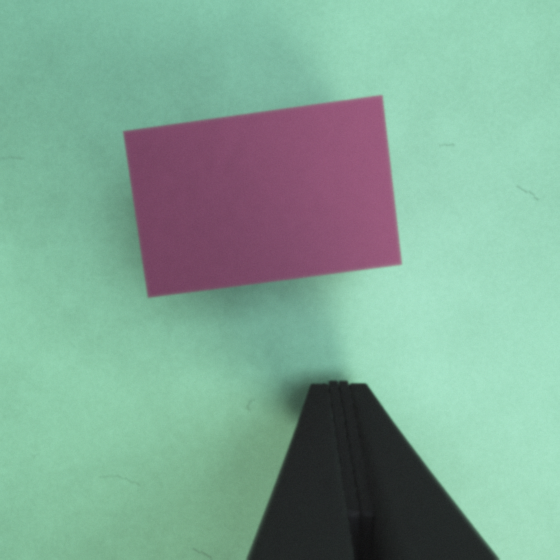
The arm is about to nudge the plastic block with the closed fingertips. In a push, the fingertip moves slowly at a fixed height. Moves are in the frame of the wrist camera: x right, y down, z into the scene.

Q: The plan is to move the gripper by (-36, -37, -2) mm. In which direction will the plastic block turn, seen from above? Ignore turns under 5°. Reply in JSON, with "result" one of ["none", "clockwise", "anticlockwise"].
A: {"result": "clockwise"}

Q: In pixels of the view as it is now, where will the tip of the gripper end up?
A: (180, 249)
